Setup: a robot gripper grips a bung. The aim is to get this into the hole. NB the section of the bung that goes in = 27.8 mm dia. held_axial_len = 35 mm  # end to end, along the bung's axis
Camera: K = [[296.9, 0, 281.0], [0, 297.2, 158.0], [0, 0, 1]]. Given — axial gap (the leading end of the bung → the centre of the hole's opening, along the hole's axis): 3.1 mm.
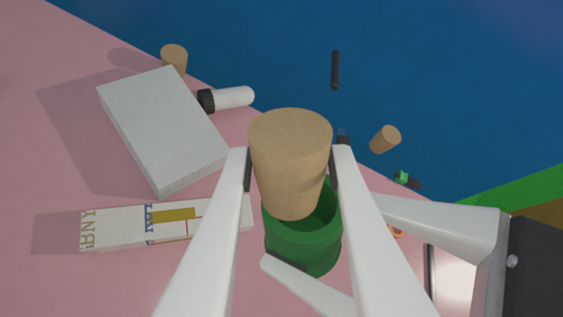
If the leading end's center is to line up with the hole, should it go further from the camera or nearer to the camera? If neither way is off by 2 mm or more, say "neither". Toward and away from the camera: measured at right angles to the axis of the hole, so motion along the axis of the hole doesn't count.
neither

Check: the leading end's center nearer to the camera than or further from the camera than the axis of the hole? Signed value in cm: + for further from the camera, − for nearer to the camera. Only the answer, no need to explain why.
0.0

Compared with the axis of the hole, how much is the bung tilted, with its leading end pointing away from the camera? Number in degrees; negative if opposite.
-8

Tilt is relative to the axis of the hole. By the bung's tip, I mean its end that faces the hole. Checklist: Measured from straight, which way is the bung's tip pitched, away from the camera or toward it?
The tip is pitched 8° toward the camera.

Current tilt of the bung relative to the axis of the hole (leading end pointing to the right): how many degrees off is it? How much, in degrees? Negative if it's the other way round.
-1
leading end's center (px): (289,198)
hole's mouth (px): (304,201)
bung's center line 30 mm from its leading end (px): (289,142)
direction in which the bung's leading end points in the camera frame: [0.02, 0.75, 0.66]
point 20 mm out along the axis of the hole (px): (305,173)
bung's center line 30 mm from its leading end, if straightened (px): (288,151)
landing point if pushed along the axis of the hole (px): (289,202)
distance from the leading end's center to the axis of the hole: 0.6 cm
